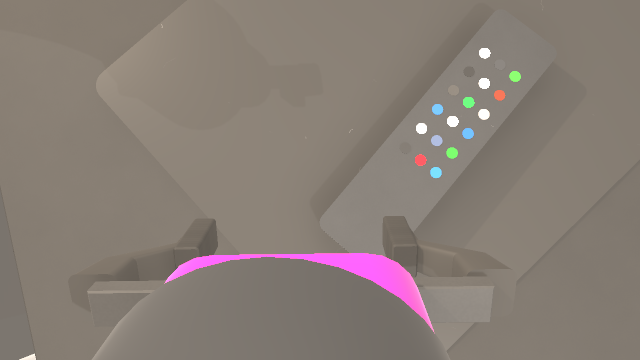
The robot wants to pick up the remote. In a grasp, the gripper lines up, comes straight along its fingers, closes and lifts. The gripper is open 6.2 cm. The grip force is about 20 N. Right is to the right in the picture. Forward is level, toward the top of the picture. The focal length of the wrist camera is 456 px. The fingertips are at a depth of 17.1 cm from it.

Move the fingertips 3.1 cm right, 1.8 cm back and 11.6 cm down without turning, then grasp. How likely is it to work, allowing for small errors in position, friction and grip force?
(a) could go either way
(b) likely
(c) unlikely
c

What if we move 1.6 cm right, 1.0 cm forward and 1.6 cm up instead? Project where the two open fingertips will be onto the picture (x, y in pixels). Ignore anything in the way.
(254, 202) and (436, 199)

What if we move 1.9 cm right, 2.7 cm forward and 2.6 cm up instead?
(258, 146) and (449, 143)

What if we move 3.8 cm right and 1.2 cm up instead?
(316, 232) and (495, 229)

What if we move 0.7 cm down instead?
(221, 233) and (380, 231)
